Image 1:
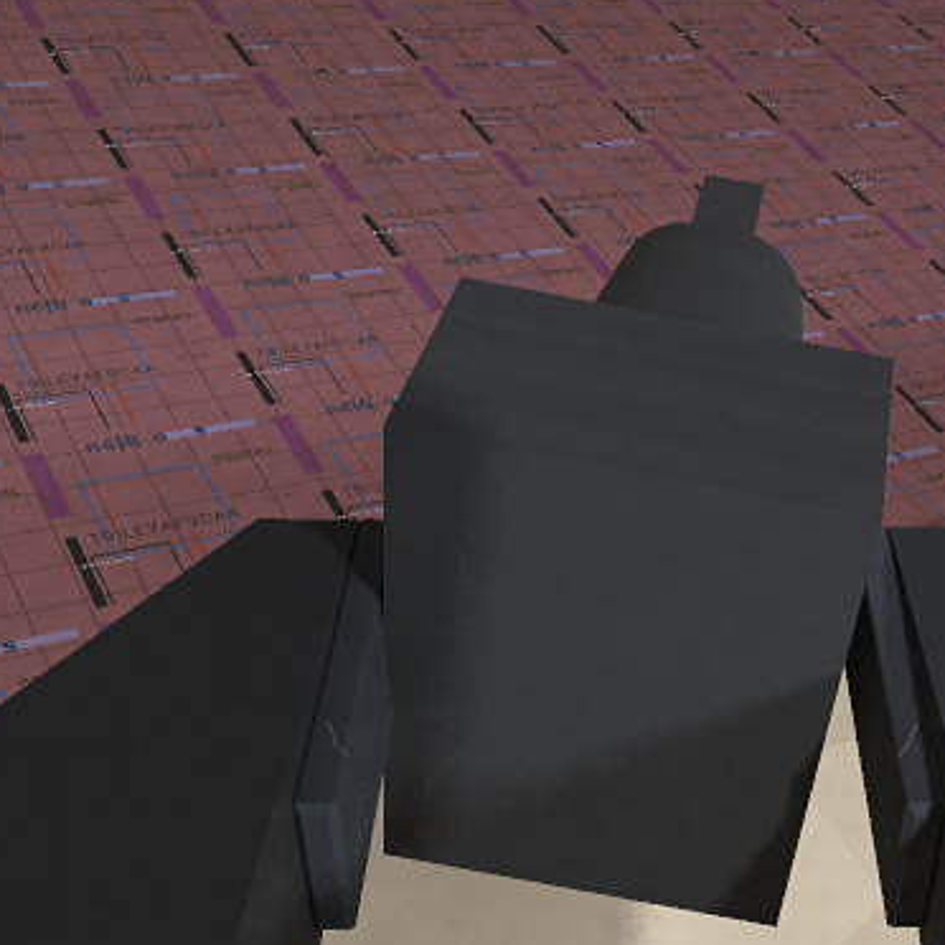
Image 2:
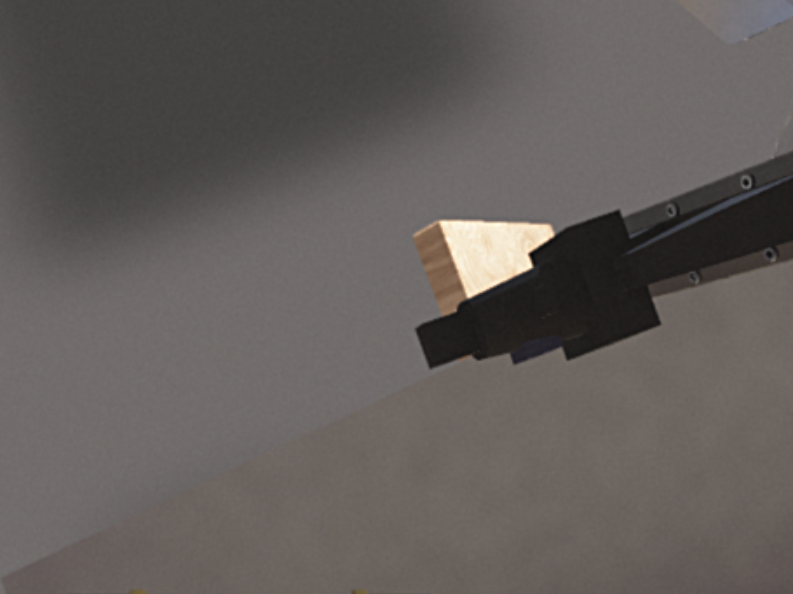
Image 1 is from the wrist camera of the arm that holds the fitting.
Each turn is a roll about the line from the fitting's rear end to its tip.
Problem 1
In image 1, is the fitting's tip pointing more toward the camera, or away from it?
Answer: away
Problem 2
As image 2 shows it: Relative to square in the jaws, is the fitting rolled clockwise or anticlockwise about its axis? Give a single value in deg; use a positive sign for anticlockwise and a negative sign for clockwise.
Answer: +5.5
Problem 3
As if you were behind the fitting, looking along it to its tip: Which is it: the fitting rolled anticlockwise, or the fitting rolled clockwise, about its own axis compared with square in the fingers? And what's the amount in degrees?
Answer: clockwise, 5.5°
